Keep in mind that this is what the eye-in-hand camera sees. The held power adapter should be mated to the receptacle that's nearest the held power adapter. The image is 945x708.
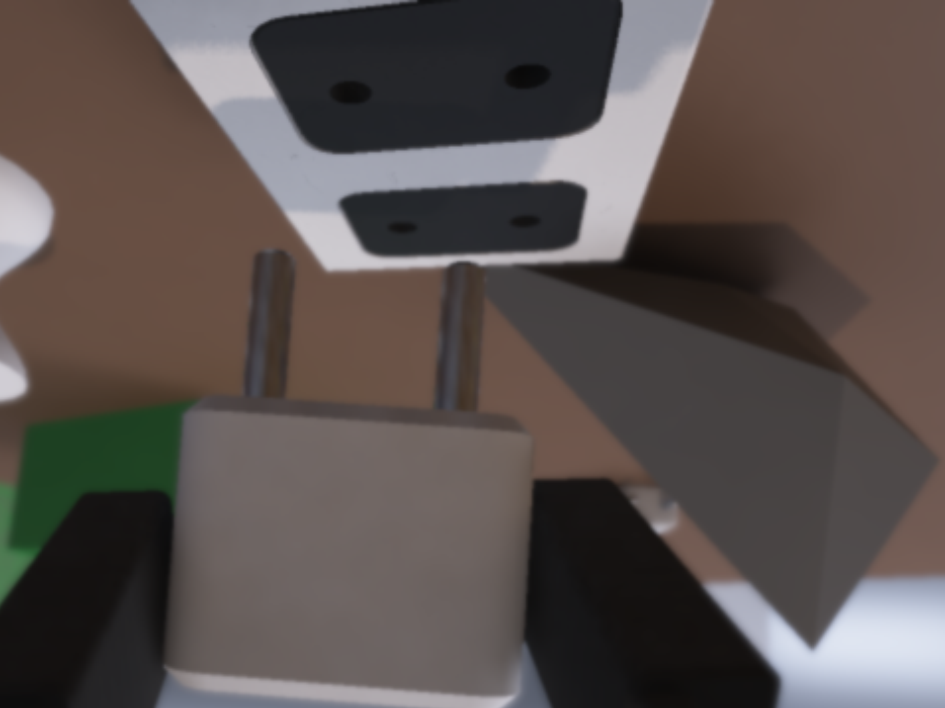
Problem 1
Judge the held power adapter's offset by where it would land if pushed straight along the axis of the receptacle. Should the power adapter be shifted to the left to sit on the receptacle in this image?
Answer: No

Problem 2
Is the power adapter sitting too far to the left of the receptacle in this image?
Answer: Yes

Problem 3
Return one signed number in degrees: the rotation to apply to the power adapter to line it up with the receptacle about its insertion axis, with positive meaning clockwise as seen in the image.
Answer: -12

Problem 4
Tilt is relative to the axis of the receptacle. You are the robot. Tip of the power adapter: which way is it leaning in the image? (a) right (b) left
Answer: a

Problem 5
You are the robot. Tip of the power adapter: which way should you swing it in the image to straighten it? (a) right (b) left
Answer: b

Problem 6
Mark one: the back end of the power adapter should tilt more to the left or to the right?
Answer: right

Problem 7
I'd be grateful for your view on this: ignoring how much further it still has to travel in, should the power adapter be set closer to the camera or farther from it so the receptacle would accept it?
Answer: farther
